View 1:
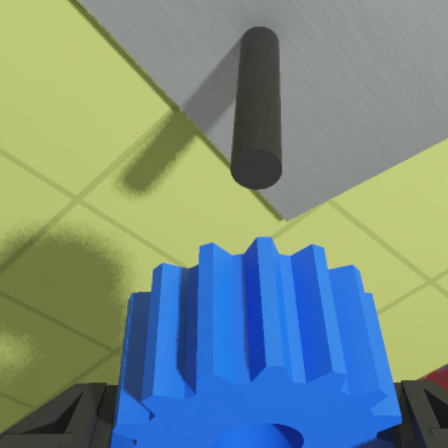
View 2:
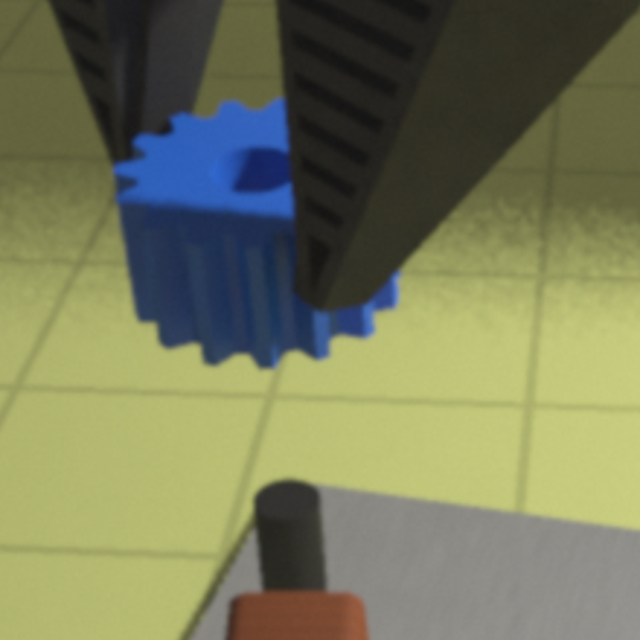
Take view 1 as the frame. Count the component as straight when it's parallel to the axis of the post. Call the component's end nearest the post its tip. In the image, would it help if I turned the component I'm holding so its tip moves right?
Yes
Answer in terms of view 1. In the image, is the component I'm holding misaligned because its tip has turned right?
No
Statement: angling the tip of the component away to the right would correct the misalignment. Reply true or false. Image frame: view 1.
true
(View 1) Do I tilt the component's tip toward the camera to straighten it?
No.
